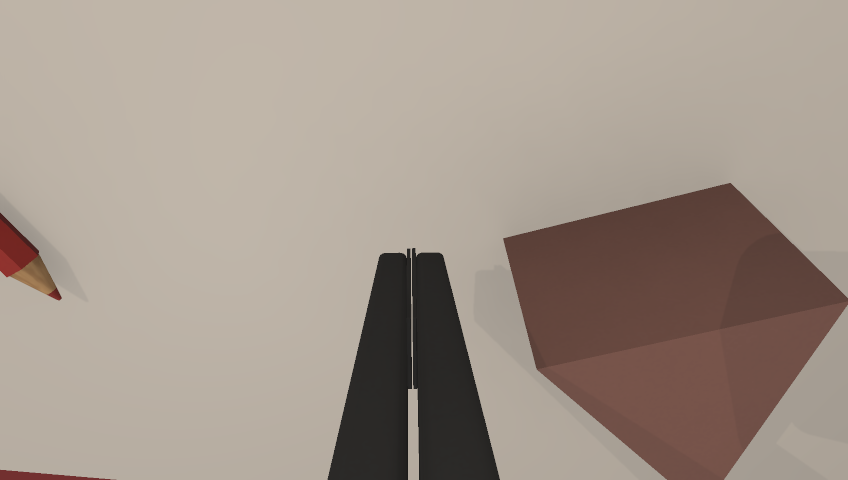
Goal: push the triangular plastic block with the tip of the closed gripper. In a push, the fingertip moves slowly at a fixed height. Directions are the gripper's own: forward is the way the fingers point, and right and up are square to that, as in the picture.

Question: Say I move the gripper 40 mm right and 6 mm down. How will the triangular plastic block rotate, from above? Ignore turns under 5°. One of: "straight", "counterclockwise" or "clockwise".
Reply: clockwise

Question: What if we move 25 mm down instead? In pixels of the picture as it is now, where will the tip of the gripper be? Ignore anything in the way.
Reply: (412, 384)

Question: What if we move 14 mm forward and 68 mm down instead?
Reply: (413, 470)

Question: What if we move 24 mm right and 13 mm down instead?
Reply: (536, 337)

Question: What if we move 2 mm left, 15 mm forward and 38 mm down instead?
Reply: (401, 380)
